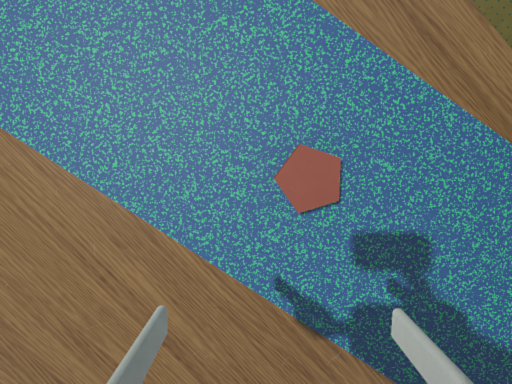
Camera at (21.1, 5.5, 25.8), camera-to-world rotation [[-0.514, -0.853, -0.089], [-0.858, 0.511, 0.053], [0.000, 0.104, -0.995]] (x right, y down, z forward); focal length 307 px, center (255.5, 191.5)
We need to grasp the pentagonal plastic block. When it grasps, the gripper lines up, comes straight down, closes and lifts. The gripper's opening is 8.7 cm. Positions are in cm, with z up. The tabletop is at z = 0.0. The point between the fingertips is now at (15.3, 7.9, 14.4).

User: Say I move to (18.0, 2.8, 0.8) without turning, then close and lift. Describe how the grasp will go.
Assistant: It's held firmly, and lifts cleanly.

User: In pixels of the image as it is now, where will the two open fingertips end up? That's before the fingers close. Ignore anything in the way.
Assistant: (250, 175) and (357, 177)

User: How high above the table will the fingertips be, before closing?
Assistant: 0.8 cm

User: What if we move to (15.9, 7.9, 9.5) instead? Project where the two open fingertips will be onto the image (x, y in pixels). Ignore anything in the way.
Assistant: (187, 263) and (346, 265)

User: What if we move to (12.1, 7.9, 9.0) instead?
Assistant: (224, 316) and (376, 318)
